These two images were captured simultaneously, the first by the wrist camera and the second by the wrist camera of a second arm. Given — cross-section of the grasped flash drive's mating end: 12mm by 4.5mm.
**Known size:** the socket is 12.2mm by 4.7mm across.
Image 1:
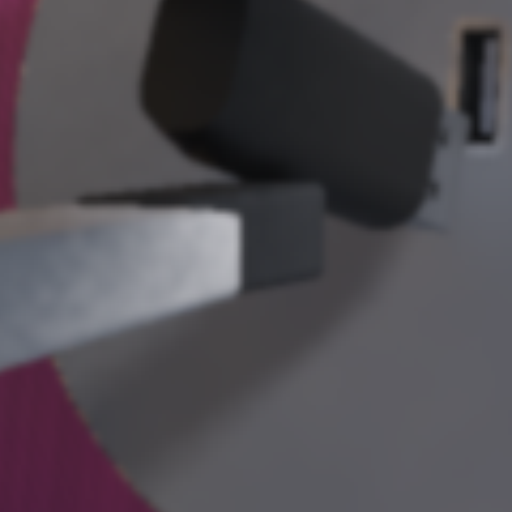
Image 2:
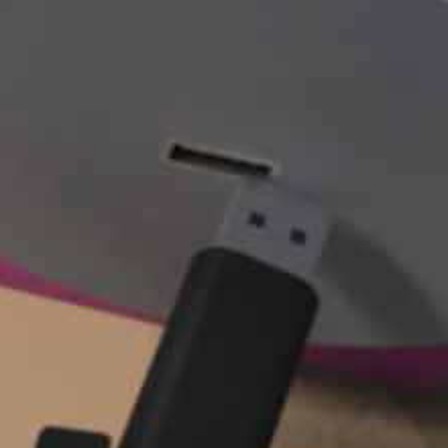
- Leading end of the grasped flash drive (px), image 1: (440, 173)
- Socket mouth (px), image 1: (478, 86)
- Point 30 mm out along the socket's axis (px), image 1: (316, 54)
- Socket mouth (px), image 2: (219, 162)
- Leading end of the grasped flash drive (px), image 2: (286, 199)
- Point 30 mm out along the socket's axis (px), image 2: (171, 391)
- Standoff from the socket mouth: 0.0012 m
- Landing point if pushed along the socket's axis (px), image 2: (287, 190)
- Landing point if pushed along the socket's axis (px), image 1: (446, 174)
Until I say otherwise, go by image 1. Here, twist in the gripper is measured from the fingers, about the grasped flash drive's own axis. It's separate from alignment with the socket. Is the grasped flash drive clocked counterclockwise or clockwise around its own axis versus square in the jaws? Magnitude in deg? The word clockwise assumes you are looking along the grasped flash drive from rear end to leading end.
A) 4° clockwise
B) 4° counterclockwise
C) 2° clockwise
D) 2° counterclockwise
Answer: A
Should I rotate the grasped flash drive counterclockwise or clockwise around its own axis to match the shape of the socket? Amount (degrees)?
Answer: 3° counterclockwise
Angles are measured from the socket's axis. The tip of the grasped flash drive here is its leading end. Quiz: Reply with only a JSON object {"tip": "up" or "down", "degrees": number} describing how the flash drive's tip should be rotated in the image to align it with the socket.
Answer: {"tip": "up", "degrees": 9}
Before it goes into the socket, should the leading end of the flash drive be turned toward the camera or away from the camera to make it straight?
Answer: toward
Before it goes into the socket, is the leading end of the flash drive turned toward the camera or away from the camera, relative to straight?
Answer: away
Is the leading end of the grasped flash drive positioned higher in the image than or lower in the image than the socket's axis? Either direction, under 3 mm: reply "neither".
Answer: Lower
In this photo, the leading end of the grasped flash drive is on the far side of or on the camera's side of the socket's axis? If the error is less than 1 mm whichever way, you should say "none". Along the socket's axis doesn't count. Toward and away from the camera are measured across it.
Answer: Far side
